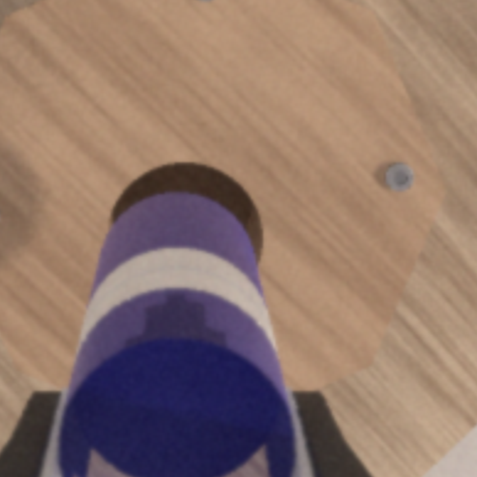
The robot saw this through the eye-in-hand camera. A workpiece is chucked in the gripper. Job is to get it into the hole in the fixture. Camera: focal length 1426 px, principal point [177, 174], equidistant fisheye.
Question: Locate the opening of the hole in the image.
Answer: [184, 239]
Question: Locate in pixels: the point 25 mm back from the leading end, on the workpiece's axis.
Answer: [176, 312]
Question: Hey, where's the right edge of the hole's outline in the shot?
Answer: [263, 239]
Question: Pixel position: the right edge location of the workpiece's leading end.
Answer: [246, 267]
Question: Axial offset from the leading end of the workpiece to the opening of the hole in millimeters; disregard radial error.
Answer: Hard to tell when looking along the axis: about 7 to 31 mm. A side view would settle it.
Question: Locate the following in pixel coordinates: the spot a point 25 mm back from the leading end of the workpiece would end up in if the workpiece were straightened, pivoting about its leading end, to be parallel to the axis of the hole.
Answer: [176, 312]
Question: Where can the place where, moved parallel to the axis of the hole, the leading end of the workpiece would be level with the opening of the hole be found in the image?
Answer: [177, 236]
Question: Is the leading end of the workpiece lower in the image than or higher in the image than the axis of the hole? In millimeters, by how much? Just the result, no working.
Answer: 0.5 mm higher
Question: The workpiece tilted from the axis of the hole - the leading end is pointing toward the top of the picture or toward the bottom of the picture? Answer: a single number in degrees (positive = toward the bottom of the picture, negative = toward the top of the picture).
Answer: 0.0
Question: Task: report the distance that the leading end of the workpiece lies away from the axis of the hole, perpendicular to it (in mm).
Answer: 1.3
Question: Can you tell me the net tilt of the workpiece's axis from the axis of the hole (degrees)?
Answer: 0.0
